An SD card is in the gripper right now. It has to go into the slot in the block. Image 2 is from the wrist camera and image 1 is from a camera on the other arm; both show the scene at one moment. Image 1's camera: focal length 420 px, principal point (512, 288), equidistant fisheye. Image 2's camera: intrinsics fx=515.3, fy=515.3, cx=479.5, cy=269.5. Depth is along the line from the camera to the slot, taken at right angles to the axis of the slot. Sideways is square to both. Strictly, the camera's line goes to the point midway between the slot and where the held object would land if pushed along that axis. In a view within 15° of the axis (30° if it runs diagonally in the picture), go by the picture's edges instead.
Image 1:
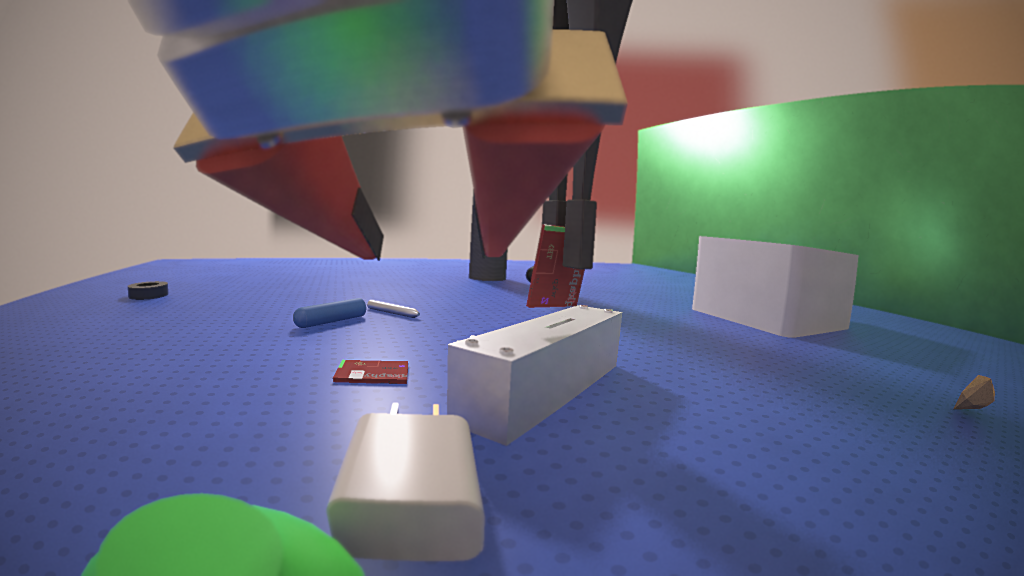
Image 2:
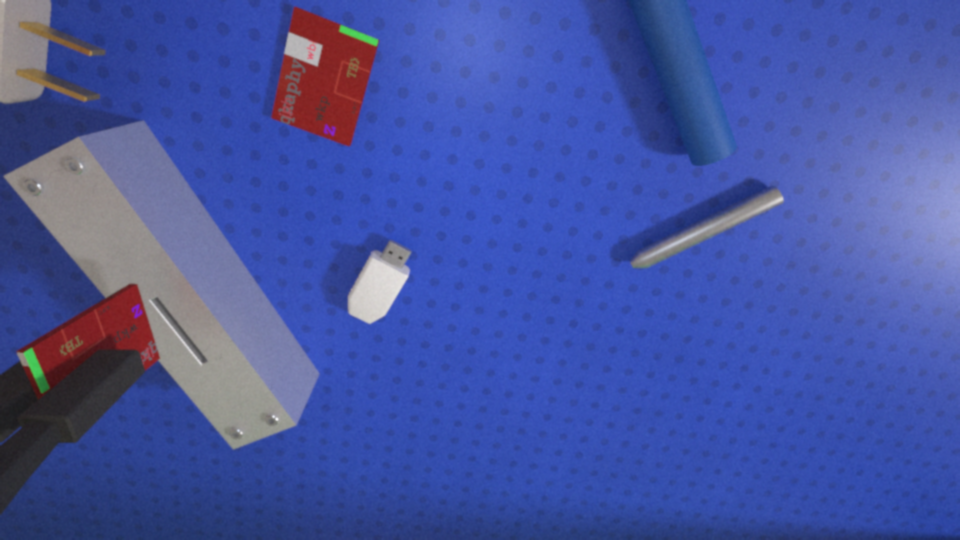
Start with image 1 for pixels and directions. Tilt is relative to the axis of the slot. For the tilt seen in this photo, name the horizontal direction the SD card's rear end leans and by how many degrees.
Right, 8°

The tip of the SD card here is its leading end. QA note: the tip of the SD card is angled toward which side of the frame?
Left

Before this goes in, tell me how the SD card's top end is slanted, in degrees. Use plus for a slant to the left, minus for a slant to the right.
-8°

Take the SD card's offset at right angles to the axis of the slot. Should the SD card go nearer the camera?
No

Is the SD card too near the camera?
Yes

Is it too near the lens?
Yes

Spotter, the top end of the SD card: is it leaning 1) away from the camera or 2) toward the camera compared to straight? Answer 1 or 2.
2

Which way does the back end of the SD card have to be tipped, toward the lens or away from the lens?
Away from the lens

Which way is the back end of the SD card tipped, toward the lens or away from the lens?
Toward the lens

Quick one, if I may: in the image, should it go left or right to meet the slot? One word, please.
right

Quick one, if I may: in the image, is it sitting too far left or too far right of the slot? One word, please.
left
